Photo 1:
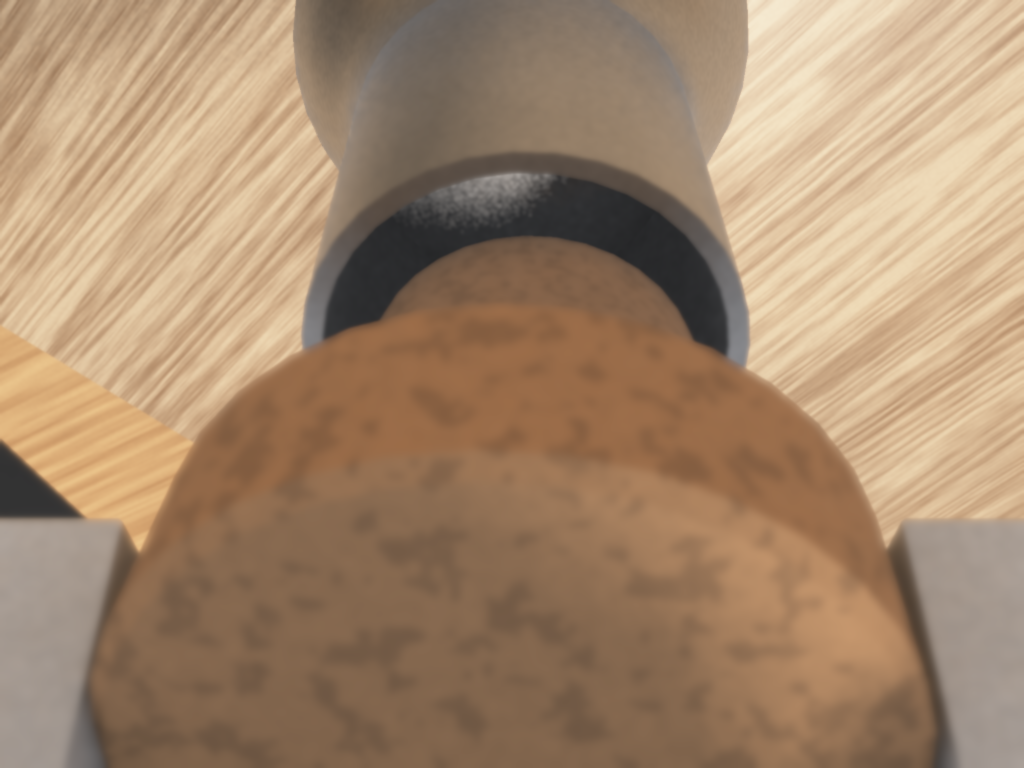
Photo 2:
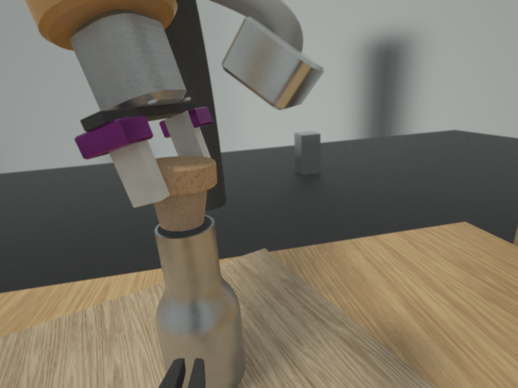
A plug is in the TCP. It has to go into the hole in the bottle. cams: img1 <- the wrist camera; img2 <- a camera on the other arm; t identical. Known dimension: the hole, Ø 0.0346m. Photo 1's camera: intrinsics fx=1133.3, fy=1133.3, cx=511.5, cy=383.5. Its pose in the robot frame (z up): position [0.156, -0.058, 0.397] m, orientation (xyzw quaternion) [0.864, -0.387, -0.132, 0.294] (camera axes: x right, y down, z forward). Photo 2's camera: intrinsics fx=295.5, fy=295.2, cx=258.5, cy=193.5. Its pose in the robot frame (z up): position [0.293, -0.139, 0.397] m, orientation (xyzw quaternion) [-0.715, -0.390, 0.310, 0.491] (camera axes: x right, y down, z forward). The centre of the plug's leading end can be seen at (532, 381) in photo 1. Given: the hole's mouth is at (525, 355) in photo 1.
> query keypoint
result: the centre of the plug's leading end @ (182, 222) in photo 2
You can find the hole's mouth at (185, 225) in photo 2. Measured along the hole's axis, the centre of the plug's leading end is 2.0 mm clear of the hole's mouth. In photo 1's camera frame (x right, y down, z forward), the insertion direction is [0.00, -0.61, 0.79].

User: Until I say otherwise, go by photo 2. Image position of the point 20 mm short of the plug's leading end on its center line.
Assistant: (179, 193)
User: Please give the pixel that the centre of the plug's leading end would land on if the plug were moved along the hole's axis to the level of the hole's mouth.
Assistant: (182, 225)
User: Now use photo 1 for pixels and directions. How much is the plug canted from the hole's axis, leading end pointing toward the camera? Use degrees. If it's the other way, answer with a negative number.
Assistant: -2
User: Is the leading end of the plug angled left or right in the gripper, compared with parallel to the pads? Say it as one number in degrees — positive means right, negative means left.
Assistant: 3
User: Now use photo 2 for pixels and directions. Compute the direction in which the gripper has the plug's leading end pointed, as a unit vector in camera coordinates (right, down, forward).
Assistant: [0.01, 0.96, 0.29]
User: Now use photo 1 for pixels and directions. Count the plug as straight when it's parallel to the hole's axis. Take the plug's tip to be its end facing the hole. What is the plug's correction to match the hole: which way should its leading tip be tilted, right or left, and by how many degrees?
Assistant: Left, 3 degrees
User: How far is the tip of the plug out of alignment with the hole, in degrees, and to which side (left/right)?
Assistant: 3 degrees, right
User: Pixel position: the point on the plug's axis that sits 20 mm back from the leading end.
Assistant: (521, 544)
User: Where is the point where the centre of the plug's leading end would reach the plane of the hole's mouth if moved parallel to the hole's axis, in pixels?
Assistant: (532, 367)
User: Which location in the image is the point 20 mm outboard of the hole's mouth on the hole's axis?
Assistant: (528, 520)
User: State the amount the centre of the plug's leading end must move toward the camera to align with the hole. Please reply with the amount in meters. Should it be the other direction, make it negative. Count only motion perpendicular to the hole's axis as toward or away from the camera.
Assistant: 0.0012
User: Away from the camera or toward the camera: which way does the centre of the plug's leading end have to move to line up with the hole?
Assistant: toward
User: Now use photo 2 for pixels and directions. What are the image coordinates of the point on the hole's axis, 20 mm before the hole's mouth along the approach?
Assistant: (180, 196)
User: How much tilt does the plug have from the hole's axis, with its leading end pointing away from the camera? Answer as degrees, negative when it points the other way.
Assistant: -1
